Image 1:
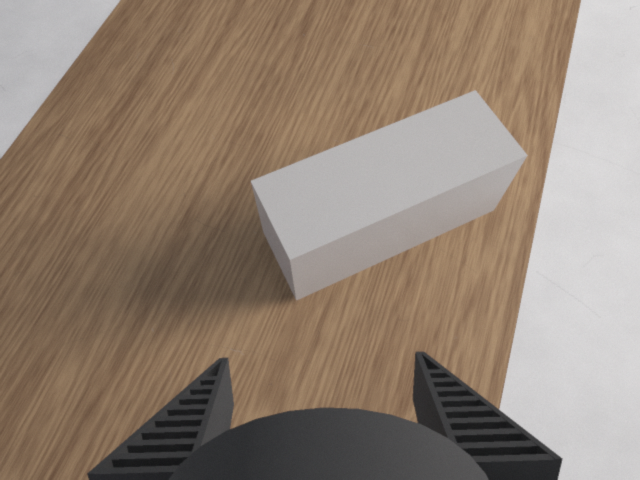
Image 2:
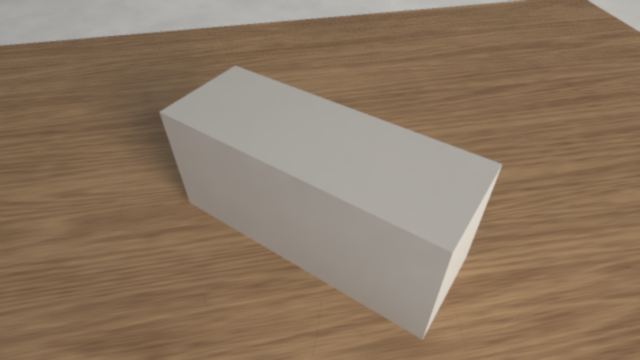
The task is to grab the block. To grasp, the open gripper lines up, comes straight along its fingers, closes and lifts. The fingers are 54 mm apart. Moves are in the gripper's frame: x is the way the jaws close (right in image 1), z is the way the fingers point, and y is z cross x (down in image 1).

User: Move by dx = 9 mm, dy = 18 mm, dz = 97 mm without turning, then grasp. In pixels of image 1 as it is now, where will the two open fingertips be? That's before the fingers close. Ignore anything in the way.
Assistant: [281, 278] and [393, 274]

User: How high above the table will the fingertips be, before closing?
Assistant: 34 mm

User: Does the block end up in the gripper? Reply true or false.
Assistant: false
